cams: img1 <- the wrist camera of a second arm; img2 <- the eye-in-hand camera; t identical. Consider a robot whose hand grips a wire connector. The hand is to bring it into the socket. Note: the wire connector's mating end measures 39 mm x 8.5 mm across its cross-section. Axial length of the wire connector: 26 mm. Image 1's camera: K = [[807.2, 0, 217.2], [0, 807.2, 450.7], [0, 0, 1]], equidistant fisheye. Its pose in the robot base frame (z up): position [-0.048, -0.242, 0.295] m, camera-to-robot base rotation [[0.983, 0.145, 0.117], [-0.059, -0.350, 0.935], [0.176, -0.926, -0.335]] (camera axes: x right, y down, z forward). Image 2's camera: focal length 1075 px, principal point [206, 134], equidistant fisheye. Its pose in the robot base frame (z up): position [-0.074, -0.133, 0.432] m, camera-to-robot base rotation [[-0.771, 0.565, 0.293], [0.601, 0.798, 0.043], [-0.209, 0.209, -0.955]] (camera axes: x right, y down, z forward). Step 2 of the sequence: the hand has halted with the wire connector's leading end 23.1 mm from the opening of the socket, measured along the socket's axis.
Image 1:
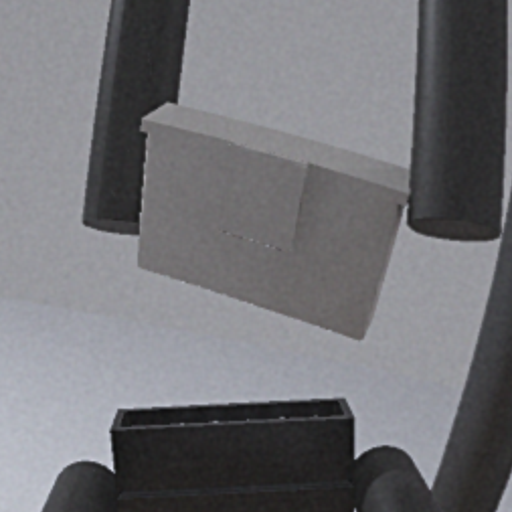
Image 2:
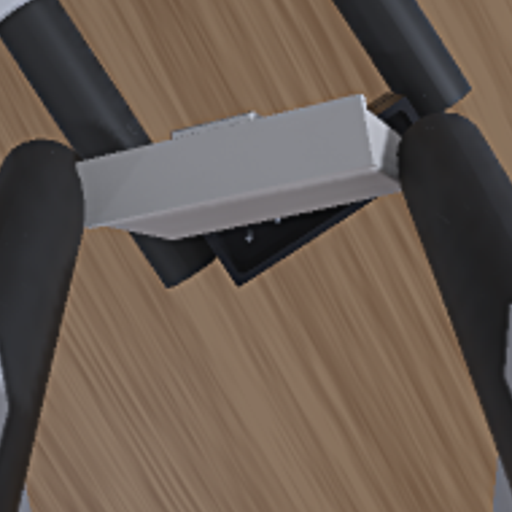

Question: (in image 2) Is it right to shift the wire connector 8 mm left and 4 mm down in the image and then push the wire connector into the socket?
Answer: No. That move goes the wrong way. Tilt the wire connector's back end 21.2° right and 13.8° down in the image, pivoting on its leading end. Turn it 21.6° counterclockwise, as seen from its back end. Shift the wire connector 8 mm right and 4 mm down in the image. Then push it straight in.

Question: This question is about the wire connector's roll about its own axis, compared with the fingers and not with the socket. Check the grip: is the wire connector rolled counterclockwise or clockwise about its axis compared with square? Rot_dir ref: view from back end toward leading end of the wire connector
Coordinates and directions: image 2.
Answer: Counterclockwise
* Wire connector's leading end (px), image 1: [254, 290]
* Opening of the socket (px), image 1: [231, 413]
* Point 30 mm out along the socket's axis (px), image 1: [223, 245]
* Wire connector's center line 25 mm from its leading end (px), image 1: [279, 150]
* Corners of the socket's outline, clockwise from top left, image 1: [124, 411], [338, 400], [345, 415], [119, 427]
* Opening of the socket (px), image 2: [321, 193]
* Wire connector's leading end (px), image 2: [281, 189]
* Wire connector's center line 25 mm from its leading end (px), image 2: [220, 164]
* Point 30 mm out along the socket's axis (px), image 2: [338, 219]
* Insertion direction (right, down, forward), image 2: [0.03, -0.07, 1.00]
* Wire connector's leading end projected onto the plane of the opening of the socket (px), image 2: [276, 172]
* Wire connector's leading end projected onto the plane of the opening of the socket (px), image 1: [259, 425]
